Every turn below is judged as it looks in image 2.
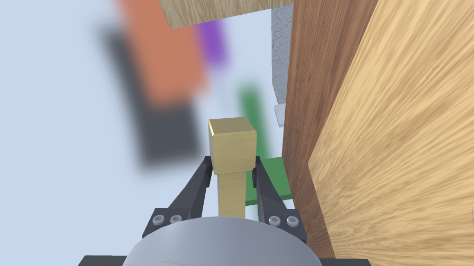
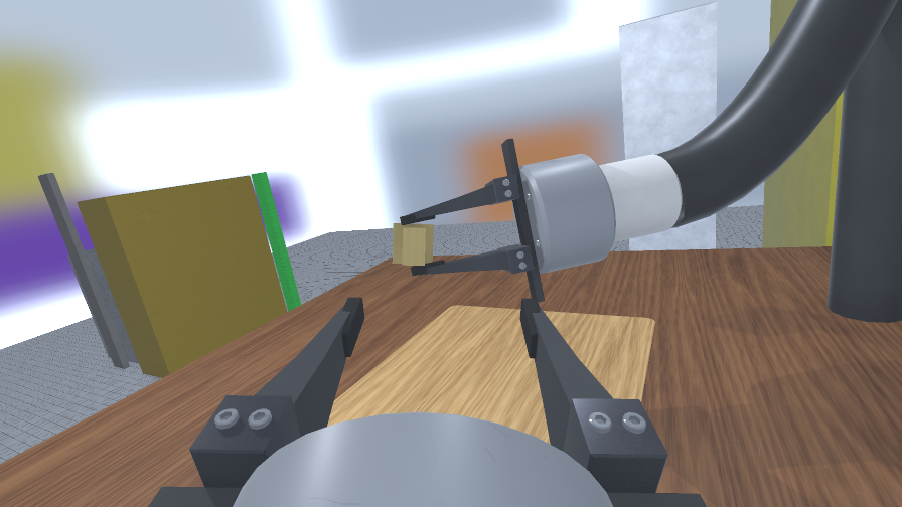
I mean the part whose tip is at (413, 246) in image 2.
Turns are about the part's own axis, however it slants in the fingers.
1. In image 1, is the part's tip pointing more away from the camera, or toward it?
away
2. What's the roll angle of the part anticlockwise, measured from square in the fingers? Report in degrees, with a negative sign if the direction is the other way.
-14
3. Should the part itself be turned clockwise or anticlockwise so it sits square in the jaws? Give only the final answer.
anticlockwise
